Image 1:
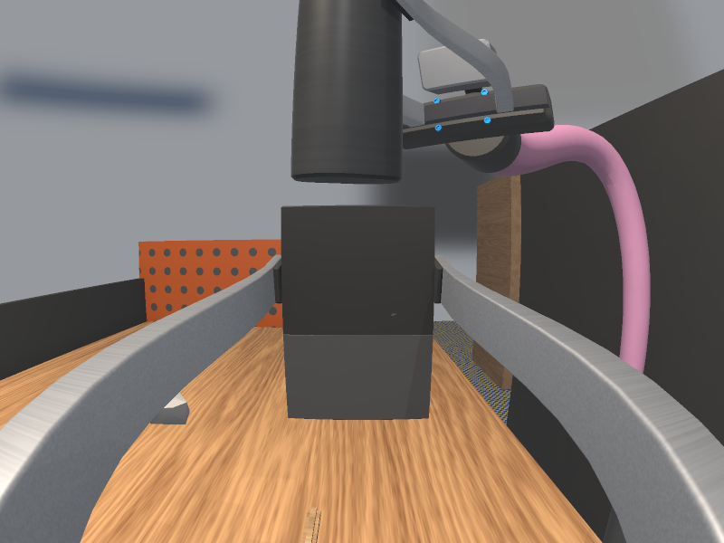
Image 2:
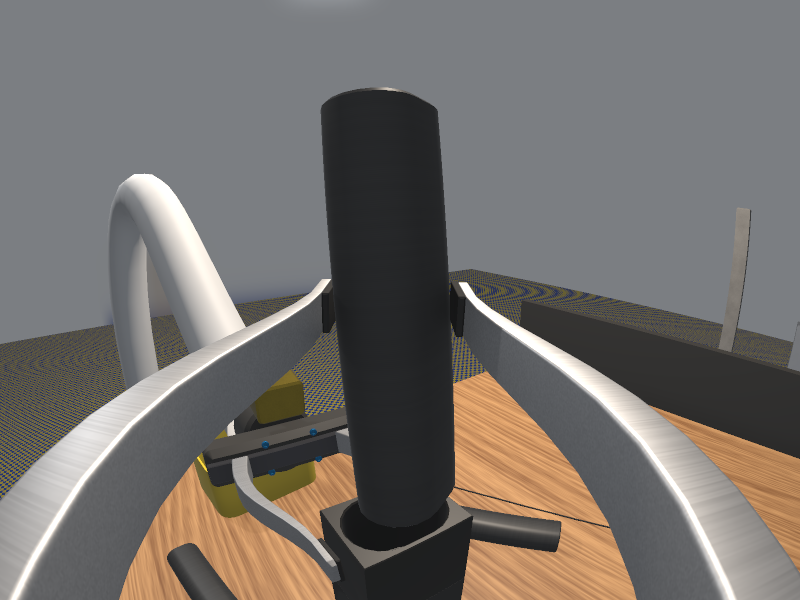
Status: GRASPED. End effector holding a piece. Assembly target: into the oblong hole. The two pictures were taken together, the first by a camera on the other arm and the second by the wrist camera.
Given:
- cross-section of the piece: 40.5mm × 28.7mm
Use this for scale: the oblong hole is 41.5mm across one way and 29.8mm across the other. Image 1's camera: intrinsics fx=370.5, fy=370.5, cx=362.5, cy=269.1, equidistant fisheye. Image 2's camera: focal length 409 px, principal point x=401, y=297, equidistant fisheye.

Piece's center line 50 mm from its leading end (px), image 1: x=349, y=51
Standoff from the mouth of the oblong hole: 11 mm
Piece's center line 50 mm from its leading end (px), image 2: x=399, y=365
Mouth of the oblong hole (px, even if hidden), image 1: x=358, y=210
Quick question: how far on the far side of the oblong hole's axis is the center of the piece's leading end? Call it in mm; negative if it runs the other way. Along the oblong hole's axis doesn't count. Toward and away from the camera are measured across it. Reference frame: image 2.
0
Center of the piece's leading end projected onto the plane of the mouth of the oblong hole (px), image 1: x=347, y=210
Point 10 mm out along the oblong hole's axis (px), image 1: x=358, y=181
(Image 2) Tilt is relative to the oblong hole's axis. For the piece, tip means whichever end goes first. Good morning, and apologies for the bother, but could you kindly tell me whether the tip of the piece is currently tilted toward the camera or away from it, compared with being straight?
Toward
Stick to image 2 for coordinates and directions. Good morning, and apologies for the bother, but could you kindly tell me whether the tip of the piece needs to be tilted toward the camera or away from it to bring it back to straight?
Away
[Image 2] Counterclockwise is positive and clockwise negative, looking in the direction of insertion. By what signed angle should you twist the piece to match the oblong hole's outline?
-27°
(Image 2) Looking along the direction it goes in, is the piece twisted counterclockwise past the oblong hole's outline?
Yes.
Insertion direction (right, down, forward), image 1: [0.00, 1.00, 0.07]
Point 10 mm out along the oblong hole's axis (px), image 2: x=395, y=495
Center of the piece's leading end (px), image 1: x=347, y=180
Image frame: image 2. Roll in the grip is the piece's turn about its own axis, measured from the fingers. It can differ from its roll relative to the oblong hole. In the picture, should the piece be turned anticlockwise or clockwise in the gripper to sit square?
anticlockwise
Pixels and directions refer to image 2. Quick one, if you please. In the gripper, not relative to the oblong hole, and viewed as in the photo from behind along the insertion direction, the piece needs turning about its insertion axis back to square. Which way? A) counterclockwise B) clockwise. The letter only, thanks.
A
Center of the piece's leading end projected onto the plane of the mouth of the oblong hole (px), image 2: x=408, y=515
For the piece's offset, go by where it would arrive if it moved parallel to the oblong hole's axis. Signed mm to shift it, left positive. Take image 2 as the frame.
5 mm
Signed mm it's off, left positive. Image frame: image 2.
-5 mm
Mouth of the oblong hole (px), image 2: x=395, y=515
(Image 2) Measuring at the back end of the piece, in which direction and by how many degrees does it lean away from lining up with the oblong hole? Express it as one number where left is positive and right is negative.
+3°
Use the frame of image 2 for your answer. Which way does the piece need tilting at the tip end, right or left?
Left
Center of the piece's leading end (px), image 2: x=408, y=494
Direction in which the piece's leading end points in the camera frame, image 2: [0.07, 0.98, 0.17]
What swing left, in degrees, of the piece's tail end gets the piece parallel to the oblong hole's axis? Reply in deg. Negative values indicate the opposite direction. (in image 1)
1
